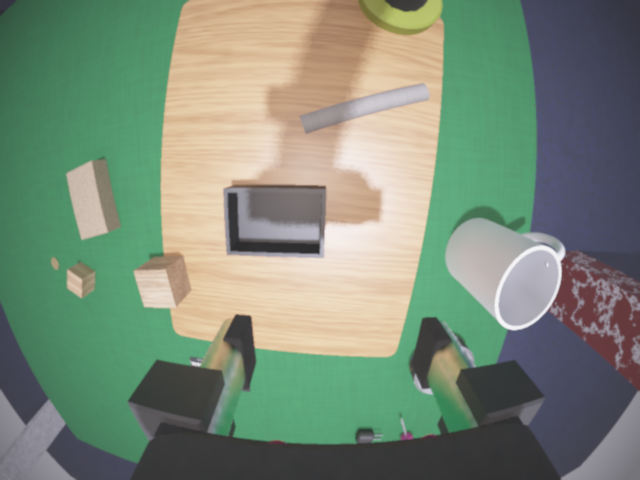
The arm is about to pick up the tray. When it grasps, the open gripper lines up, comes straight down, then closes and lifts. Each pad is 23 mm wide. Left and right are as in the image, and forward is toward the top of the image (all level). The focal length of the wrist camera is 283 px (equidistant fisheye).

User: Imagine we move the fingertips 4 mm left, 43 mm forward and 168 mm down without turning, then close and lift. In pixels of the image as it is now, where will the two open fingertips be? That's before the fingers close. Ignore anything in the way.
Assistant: [285, 193] and [360, 195]

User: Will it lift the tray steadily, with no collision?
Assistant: No.
